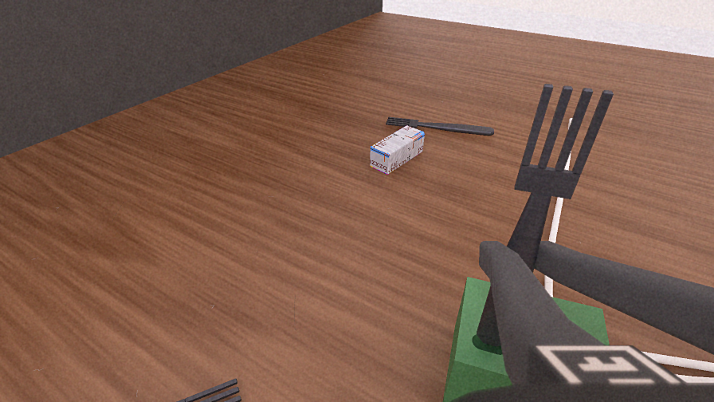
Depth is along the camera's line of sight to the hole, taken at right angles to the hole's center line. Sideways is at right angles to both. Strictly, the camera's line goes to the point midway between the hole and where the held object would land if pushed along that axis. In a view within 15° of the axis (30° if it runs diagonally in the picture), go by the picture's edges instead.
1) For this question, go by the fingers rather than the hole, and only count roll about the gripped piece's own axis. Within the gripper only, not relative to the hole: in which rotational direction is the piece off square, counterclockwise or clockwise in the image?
Clockwise

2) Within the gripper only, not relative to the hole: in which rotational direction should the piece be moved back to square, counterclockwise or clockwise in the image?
Counterclockwise

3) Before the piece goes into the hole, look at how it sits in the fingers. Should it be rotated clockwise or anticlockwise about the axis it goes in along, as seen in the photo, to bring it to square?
It should be rotated anticlockwise.
